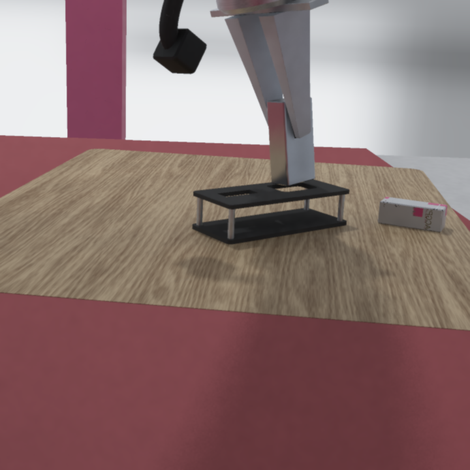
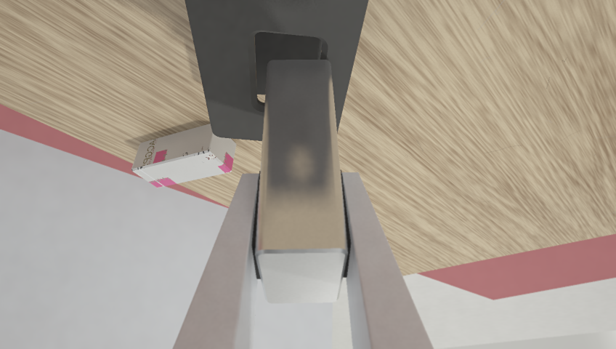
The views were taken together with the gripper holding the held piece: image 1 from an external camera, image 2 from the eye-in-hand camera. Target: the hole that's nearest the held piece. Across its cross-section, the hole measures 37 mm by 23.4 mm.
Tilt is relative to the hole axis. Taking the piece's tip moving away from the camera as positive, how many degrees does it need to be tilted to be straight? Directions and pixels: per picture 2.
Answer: -6°
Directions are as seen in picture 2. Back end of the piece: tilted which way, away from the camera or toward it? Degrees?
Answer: Toward the camera, 6°
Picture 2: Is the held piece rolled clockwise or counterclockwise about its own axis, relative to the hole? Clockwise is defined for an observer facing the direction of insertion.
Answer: Counterclockwise
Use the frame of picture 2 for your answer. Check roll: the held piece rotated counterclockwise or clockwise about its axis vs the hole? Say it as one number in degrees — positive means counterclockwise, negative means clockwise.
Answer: 4
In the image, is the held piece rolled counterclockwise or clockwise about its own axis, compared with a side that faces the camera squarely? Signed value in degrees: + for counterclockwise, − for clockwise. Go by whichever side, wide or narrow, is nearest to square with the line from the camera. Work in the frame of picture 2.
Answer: 0
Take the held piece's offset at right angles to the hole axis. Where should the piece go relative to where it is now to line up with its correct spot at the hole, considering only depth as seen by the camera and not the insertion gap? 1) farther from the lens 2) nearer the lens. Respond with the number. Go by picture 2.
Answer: 2
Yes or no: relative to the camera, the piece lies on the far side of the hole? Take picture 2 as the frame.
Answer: Yes
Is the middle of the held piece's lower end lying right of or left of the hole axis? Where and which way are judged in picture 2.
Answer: Right
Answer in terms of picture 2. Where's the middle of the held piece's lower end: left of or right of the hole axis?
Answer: Right
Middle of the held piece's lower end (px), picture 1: (293, 181)
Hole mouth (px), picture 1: (292, 186)
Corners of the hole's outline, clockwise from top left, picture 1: (267, 186), (299, 182), (316, 187), (284, 191)
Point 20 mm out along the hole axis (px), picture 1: (293, 164)
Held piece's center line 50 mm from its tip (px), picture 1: (290, 125)
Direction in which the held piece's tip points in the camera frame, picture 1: [0.07, 0.96, 0.28]
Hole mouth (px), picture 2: (286, 78)
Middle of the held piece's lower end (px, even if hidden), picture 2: (299, 97)
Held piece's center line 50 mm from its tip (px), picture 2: (301, 209)
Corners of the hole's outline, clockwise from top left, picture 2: (253, 34), (323, 41), (313, 113), (256, 108)
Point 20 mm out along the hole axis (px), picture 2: (281, 120)
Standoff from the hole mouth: 4 mm
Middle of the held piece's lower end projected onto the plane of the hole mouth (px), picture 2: (300, 90)
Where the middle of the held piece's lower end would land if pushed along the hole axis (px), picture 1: (293, 184)
